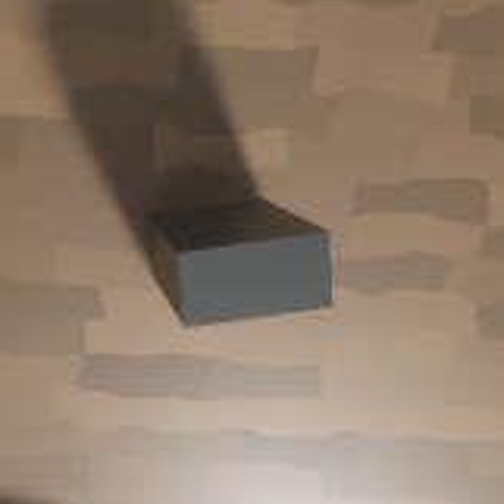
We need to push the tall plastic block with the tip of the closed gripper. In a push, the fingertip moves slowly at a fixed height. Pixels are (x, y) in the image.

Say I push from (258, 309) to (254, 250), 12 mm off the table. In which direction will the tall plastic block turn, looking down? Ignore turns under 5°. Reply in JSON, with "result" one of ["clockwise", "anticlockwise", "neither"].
{"result": "anticlockwise"}

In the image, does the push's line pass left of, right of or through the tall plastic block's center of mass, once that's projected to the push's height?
Right of it

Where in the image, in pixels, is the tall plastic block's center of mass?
(227, 255)

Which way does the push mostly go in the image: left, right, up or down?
up
